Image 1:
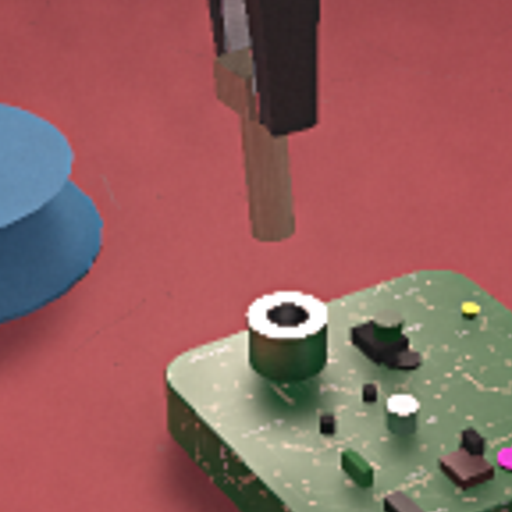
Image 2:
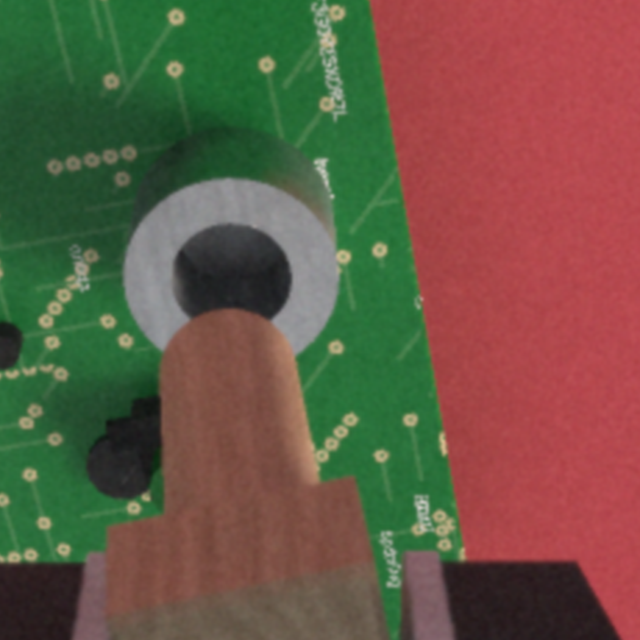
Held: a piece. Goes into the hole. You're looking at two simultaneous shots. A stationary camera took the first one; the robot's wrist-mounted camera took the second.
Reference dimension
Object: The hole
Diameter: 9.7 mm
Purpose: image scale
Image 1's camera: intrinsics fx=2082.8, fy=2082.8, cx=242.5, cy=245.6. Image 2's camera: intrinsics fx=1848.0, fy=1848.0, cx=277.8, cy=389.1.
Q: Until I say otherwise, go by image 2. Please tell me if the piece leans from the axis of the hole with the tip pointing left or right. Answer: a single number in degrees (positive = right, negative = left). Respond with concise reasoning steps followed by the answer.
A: Tip at [228, 372]
30 mm back along its center line: [254, 600]
If it were straight, that would be at [219, 627]
The difference has a component of 34.1 px right
At about 18.41 px/mm, that's 34.1 / 18.41 = 1.9 mm
Its tail end leans asin(1.9 / 30) = 4° that way, so its tip points left
Answer: -4
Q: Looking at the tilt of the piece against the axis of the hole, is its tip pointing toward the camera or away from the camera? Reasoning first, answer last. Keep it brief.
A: If it were straight, the piece would be seen about 28° from end-on
It's seen about 25° from end-on
Its tail end leans 28 - 25 = 3° toward the camera, so its tip points away from the camera
Answer: Away
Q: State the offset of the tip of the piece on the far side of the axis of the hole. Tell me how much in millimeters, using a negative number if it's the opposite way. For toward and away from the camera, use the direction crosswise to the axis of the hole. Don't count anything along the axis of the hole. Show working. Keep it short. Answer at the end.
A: Image 2: tip at [228, 372], hole at [231, 279]
Image 1: tip at [273, 231], hole at [287, 315]
Let g be the gap along the axis, d the offset away from image 2's camera, and s the offset to the right in image 2
s ≈ 0.0 mm
In image 2 it looks 6.4 mm out along the axis: 0.42 g + 0.91 d = 6.4
In image 1 it looks 17.6 mm out along the axis: 0.83 g + 0.17 d + 0.53 s = 17.6
Solving: g = 21.8 mm, d = -3.0 mm
Answer: -3.0
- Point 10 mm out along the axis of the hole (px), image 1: [287, 276]
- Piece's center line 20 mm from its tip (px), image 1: [265, 146]
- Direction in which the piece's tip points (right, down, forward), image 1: [0.09, 0.86, 0.50]
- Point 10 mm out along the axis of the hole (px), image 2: [229, 334]
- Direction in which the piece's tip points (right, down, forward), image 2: [-0.07, -0.42, 0.90]
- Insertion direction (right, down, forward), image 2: [-0.01, -0.47, 0.88]
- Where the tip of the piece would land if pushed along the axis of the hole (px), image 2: [232, 243]
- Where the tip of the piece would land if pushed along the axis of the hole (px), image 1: [274, 317]
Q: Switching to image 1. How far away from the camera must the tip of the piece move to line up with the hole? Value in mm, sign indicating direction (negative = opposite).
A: 1.0
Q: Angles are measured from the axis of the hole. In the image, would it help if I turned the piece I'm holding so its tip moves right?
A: No
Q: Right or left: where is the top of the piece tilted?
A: left
